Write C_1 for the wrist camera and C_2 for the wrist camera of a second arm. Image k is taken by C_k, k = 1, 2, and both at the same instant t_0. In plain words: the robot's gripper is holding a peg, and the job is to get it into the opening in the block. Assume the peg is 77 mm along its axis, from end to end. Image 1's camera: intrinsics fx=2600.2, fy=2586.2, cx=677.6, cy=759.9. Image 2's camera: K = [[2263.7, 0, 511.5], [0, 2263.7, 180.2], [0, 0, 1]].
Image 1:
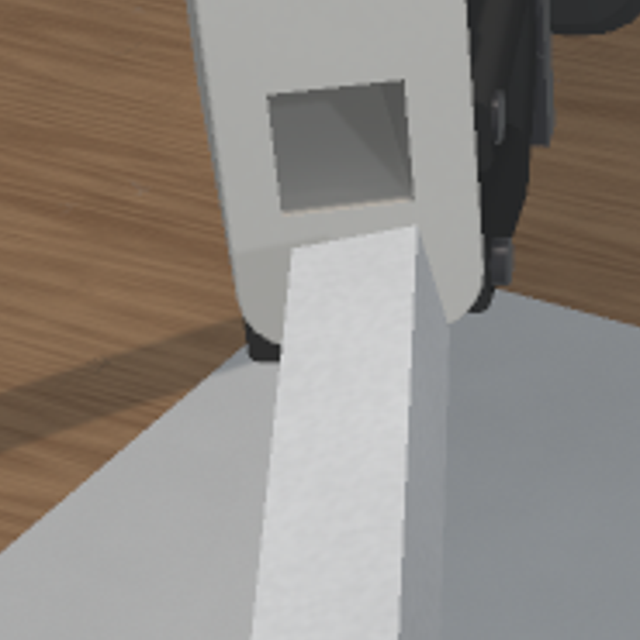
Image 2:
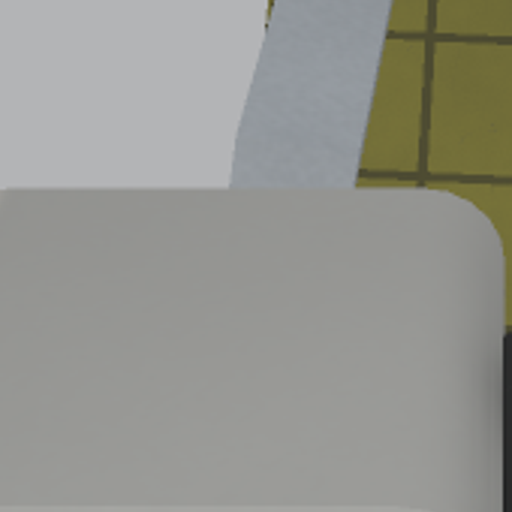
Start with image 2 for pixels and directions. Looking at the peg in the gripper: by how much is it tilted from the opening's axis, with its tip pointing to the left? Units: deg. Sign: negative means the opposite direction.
1
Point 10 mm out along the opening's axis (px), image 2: [260, 243]
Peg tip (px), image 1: [371, 289]
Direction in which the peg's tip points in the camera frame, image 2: [-0.06, 0.57, -0.82]
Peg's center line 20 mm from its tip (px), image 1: [359, 479]

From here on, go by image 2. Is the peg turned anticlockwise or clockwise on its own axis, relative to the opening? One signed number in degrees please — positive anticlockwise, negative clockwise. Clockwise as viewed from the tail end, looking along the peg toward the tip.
11
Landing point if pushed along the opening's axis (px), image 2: [265, 311]
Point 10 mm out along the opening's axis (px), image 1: [360, 219]

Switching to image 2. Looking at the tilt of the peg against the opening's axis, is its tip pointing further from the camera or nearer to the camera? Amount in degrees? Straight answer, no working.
11° further

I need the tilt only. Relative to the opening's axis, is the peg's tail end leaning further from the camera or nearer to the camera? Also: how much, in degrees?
11° nearer
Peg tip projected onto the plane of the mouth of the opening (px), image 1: [340, 166]
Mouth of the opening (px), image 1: [342, 149]
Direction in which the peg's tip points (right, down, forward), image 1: [-0.05, -0.71, 0.70]

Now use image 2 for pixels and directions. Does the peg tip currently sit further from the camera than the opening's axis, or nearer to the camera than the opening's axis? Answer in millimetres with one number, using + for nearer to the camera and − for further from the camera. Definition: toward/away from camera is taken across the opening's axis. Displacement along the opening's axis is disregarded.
0.6
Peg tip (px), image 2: [289, 195]
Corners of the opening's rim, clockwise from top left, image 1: [266, 94], [404, 79], [414, 201], [281, 216]
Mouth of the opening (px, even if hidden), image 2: [244, 315]

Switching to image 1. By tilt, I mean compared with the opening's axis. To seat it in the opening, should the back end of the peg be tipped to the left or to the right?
right

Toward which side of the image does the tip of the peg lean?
Right

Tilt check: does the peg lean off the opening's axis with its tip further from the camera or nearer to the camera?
Nearer

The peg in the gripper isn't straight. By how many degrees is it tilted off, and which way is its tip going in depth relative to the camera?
2°, tip toward the camera
